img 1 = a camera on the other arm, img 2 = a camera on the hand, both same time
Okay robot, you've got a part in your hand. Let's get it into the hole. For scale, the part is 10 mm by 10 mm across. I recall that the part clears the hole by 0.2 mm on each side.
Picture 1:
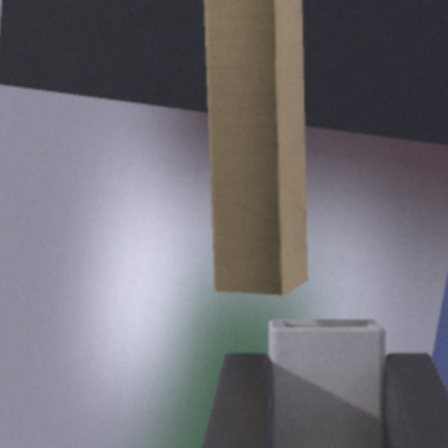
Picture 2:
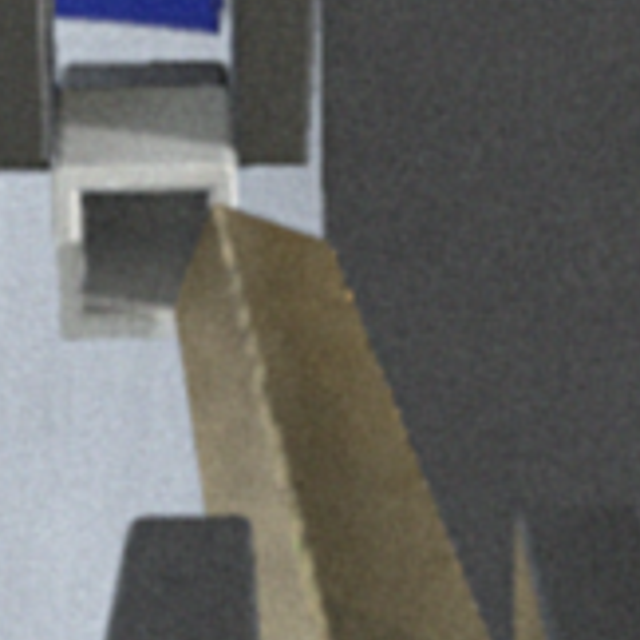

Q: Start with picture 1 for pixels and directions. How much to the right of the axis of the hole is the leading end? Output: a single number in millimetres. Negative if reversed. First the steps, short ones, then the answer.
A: Leading end at (261, 285), hole at (325, 323)
Gap along the axis ≈ 5.0 mm
Pushed straight in, it lands at (261, 322)
Its miss has a component of 63.3 px to the left
Scale that way ≈ 7.51 px/mm
Offset = 63.3 / 7.51 = 8.4 mm
Final answer: -8.4
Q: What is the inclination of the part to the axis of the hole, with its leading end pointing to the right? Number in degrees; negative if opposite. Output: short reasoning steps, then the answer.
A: Leading end at (261, 285)
30 mm back along its center line: (255, 57)
If it were straight, that would be at (261, 58)
The difference has a component of 5.5 px to the left
At about 7.63 px/mm, that's 5.5 / 7.63 = 0.7 mm
Its rear end leans asin(0.7 / 30) = 1° that way, so its leading end points to the right
Final answer: 1
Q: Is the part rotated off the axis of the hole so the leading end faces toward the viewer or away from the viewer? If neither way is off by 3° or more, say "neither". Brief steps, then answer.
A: If it were straight, the part would be seen about 87° from end-on
It's seen about 78° from end-on
Its rear end leans 87 - 78 = 9° toward the viewer, so its leading end points away from the viewer
Final answer: away
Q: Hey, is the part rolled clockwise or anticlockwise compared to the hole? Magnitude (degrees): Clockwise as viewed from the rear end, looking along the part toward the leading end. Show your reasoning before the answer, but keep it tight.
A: Across its leading end, its midline runs from (227, 283) to (297, 287)
Matched to the hole, that would run from (224, 286) to (299, 284)
So it's rolled about 21° clockwise
Final answer: clockwise, 21°
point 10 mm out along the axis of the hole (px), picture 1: (325, 247)
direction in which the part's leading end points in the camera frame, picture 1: [0.03, 0.98, 0.18]
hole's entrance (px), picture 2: (145, 254)
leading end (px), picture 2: (251, 279)
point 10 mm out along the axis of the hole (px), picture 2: (144, 298)
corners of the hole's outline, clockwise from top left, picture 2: (78, 194), (208, 191), (211, 313), (82, 316)
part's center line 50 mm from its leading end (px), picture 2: (291, 427)
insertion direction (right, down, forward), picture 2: [-0.01, -0.34, 0.94]
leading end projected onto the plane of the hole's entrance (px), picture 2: (249, 258)
